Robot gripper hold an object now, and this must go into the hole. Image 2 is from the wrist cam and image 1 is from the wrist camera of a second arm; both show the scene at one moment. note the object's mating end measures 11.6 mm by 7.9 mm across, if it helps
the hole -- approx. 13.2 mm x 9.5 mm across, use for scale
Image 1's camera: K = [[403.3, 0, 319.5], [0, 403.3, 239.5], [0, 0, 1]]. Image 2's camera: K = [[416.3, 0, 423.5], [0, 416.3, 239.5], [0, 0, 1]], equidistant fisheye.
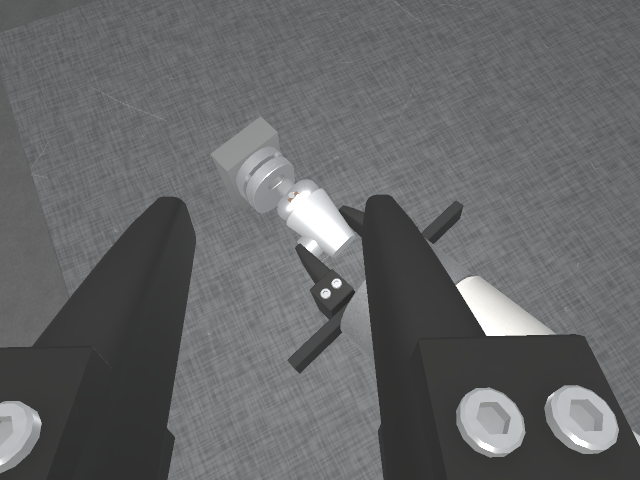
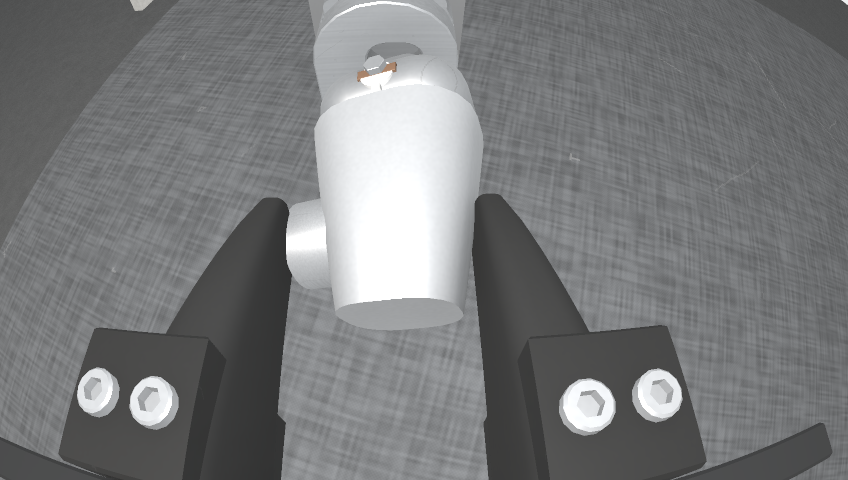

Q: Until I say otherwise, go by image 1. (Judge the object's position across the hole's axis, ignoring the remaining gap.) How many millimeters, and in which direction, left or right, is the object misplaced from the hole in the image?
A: 1.7 mm, right
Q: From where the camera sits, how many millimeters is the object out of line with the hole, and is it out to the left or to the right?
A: 1.7 mm, to the right
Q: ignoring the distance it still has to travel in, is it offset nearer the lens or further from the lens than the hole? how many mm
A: nearer the lens, 0.6 mm
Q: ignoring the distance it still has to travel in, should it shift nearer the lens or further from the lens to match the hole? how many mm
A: further from the lens, 0.6 mm
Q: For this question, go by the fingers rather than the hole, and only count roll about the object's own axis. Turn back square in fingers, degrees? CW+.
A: +18.0°
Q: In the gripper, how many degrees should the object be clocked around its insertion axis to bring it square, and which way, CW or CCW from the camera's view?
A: 18.0° CW
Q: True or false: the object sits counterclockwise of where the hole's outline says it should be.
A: True.
